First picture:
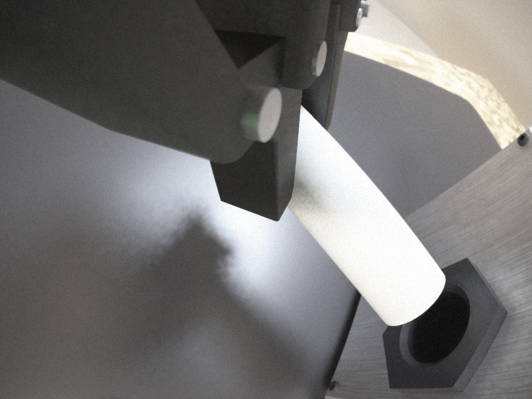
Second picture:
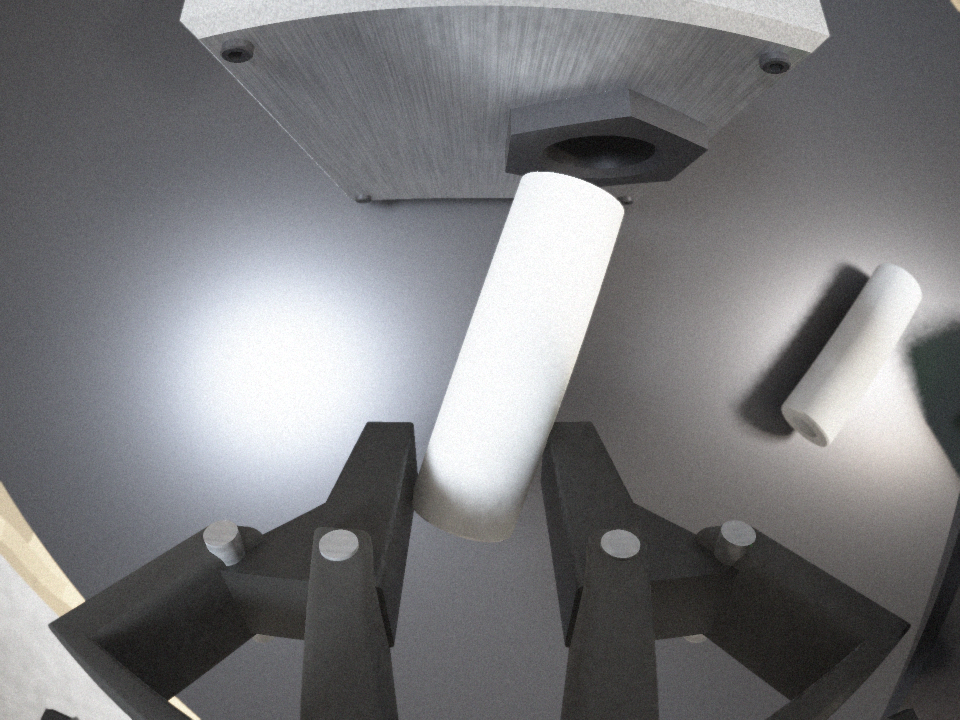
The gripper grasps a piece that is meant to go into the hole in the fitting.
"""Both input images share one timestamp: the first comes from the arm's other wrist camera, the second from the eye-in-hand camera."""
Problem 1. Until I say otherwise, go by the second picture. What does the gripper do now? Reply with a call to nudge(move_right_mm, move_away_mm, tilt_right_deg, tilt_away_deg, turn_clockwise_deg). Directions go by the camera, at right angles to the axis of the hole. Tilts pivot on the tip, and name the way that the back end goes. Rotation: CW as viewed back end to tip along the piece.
nudge(5.1, -0.8, 18, 5, 0)
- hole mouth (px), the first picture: (432, 324)
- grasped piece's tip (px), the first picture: (413, 297)
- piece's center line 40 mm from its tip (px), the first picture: (305, 166)
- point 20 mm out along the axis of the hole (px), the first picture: (374, 287)
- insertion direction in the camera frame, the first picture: [0.83, 0.55, 0.05]
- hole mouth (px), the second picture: (601, 159)
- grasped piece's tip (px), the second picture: (572, 197)
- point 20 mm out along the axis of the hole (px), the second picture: (605, 276)
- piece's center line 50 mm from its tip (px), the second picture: (473, 482)
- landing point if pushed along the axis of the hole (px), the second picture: (570, 161)
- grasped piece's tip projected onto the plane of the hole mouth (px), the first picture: (429, 308)
